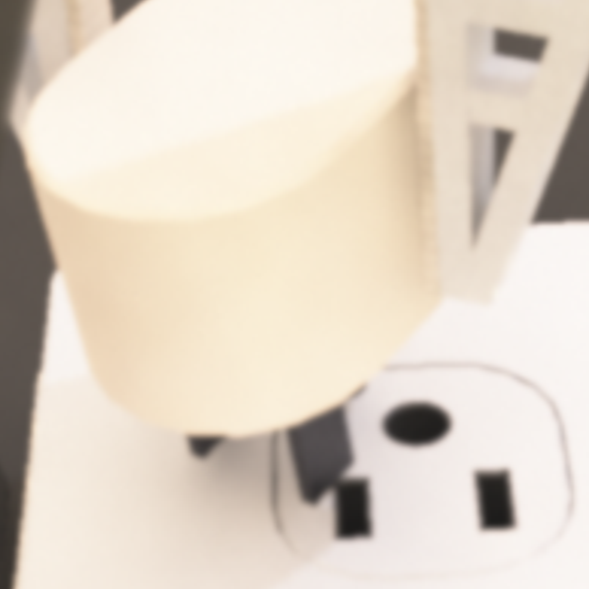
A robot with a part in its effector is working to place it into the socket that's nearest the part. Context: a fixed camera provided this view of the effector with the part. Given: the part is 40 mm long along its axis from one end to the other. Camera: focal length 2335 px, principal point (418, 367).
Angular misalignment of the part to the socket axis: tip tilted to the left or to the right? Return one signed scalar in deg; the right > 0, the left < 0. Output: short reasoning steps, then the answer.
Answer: Tip at (306, 426)
30 mm back along its center line: (251, 168)
If it were straight, that would be at (285, 154)
The difference has a component of 34.7 px to the left
At about 11.98 px/mm, that's 34.7 / 11.98 = 2.9 mm
Its top leans asin(2.9 / 30) = 6° that way, so its tip points to the right
Final answer: 6
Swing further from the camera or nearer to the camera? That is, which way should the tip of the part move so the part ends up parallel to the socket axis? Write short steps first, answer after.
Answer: If it were straight, the part would be seen about 50° from end-on
It's seen about 47° from end-on
Its top leans 50 - 47 = 3° nearer to the camera, so its tip points further from the camera
Final answer: Nearer
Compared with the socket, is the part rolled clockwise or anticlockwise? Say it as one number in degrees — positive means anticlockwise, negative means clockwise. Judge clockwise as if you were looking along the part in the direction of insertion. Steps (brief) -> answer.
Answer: Across its tip, its midline runs from (246, 401) to (369, 451)
Matched to the socket, that would run from (230, 436) to (383, 416)
So it's rolled about 38° clockwise
Final answer: -38
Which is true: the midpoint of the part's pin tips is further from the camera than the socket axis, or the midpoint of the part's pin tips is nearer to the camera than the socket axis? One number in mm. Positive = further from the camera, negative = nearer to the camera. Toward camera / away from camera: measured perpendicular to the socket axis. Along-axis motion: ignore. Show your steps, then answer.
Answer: Tip at (306, 426), socket at (420, 465)
Gap along the axis ≈ 1.2 mm
Pushed straight in, it lands at (307, 436)
Its miss has a component of 36.0 px further from the camera
Scale that way ≈ 7.18 px/mm
Offset = 36.0 / 7.18 = 5.0 mm
Final answer: 5.0
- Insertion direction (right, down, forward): [0.03, 0.78, 0.63]
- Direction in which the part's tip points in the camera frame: [0.12, 0.73, 0.67]
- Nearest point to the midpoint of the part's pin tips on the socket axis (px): (420, 455)
